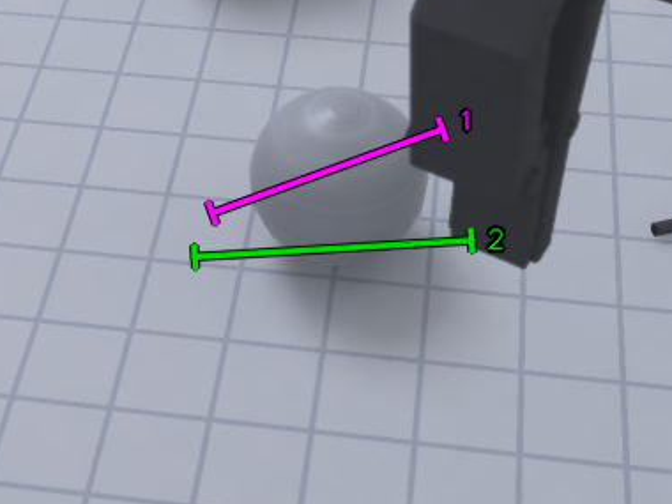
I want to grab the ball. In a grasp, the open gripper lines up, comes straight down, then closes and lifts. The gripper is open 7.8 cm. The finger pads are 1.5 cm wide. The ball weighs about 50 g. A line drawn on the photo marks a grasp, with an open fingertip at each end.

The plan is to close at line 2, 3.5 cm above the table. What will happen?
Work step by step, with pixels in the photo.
Open fingertips: (194, 256) and (471, 240)
Way in: clear.
Between the pads: nothing. They close 0.4 cm to the side of it.
Answer: The fingers miss it, and close on air.
